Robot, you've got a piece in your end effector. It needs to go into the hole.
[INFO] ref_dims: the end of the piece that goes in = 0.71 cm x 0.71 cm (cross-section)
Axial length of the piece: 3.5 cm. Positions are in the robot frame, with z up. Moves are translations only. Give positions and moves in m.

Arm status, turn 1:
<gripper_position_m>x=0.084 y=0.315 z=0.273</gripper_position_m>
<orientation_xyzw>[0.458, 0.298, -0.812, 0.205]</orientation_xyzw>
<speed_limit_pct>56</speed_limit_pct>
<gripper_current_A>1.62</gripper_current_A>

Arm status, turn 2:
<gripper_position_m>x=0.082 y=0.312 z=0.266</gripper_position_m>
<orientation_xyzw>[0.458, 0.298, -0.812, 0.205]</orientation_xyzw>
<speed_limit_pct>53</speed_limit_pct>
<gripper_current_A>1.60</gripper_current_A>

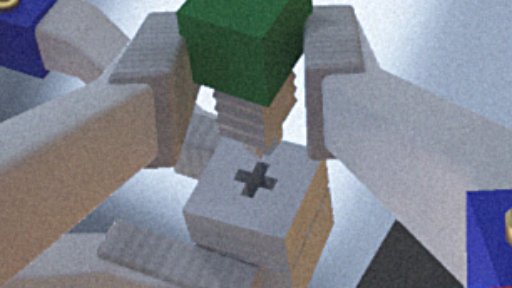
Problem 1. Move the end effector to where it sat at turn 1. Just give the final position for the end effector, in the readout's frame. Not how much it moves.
x=0.084 y=0.315 z=0.273
